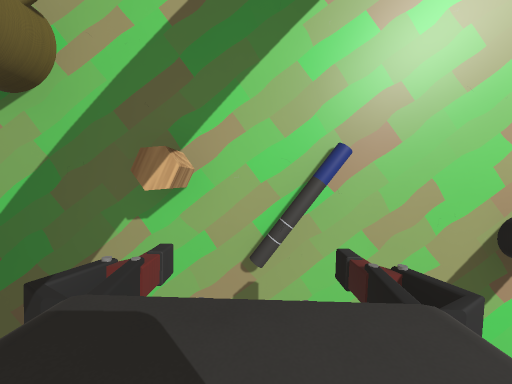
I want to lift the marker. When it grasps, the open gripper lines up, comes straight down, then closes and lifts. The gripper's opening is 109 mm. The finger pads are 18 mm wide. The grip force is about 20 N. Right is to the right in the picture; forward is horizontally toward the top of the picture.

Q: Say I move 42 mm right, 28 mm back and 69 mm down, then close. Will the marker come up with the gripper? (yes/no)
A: yes

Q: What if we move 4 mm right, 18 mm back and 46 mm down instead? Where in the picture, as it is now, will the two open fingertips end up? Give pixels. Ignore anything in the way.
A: (198, 261) and (321, 264)

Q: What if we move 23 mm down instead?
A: (184, 248) and (324, 252)

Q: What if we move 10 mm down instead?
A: (178, 254) and (330, 258)

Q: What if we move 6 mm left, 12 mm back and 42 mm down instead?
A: (185, 255) and (311, 258)

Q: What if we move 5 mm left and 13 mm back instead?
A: (166, 277) and (327, 282)

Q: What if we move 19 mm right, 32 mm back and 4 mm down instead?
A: (204, 301) and (360, 306)
